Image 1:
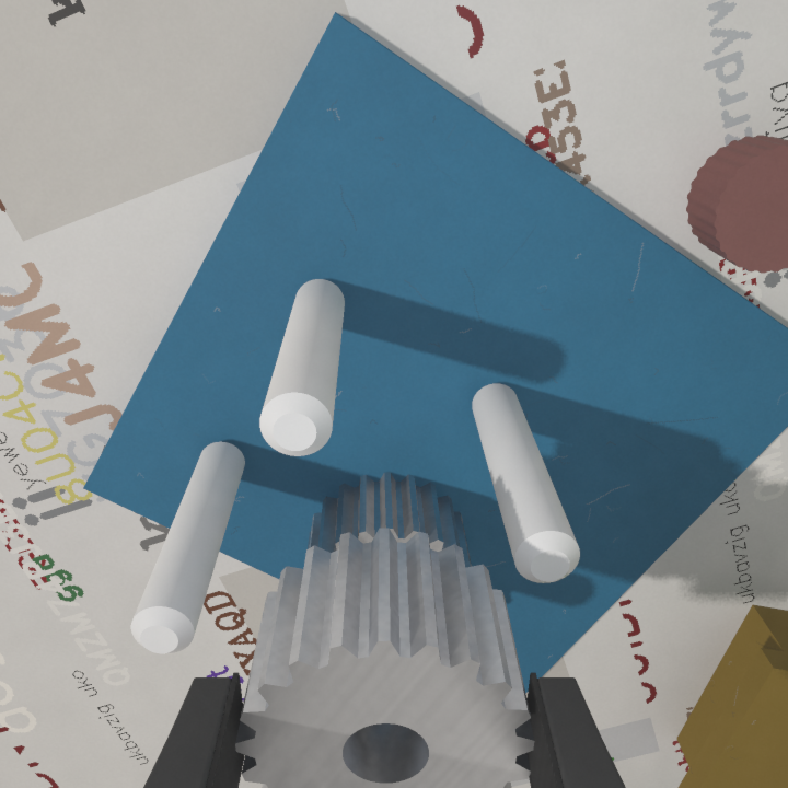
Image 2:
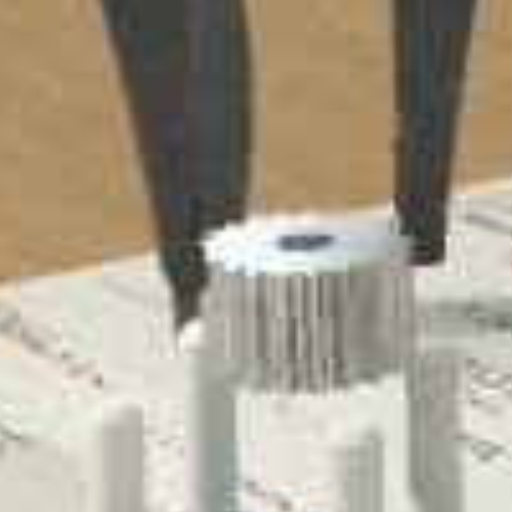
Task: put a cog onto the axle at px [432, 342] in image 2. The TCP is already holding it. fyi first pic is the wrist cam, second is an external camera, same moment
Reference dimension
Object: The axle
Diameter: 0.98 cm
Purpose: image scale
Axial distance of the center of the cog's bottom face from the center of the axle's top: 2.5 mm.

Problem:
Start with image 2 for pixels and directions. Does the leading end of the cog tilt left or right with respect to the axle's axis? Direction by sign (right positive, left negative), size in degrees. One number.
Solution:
1
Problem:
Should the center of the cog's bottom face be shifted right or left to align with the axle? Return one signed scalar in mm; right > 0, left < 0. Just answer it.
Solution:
21.6
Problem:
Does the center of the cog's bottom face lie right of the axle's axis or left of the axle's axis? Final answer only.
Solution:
Left
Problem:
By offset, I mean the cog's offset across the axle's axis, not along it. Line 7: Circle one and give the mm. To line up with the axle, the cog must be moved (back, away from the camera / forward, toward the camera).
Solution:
Back, away from the camera, 14.8 mm
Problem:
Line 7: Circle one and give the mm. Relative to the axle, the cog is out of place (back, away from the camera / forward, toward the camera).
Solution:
Forward, toward the camera, 14.8 mm
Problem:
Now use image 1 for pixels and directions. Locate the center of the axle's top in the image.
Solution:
(550, 566)
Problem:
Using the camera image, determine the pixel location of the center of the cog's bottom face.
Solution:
(385, 629)
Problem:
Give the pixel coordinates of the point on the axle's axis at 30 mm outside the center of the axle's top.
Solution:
(610, 742)
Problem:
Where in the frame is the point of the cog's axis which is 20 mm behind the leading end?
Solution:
(385, 745)
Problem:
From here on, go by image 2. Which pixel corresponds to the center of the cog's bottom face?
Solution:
(309, 359)
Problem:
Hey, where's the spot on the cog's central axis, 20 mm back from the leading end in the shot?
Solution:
(304, 249)
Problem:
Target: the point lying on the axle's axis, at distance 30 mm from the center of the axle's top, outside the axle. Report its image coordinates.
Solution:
(428, 179)
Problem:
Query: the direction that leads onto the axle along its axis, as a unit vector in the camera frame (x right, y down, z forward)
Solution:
[0.02, 0.98, 0.19]
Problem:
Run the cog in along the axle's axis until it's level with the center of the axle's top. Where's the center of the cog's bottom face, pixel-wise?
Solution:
(309, 373)
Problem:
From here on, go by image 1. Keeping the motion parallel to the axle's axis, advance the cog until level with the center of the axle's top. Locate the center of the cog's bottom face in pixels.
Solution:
(385, 617)
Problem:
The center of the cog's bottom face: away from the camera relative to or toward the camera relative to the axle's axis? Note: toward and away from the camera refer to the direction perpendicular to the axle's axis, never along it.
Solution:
Away
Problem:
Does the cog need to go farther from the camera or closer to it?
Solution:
Closer to the camera, by 5.0 mm.
